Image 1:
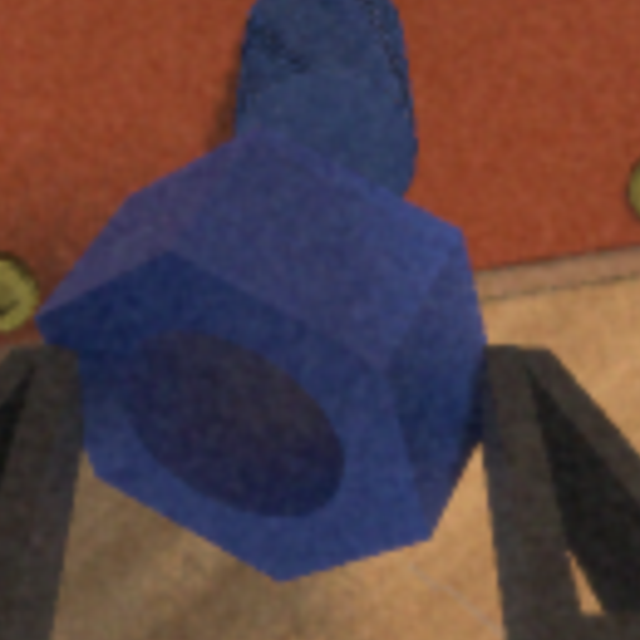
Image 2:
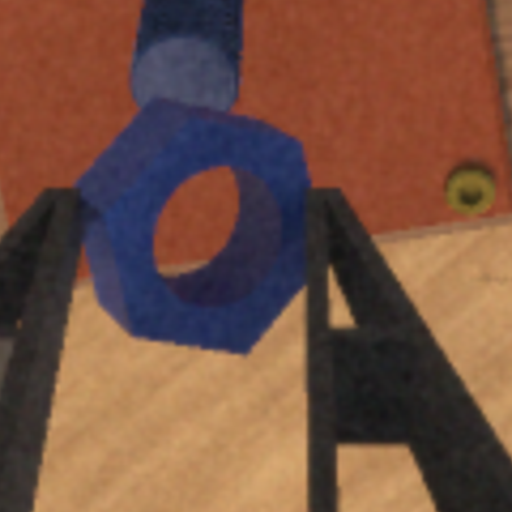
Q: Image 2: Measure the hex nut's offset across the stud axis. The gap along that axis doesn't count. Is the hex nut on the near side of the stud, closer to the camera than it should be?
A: No
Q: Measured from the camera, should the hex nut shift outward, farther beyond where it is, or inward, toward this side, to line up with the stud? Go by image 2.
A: Inward
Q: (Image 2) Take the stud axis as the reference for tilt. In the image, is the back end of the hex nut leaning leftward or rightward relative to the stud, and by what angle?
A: Rightward, 22.0°
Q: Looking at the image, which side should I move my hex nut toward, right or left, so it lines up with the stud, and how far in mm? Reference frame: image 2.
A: Left, 0.9 mm
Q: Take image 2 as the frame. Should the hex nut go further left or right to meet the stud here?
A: left
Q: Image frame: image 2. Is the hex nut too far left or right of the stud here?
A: right
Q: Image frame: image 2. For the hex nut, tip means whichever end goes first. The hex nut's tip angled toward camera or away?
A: away
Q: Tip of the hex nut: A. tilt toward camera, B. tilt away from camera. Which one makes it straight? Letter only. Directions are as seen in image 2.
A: A
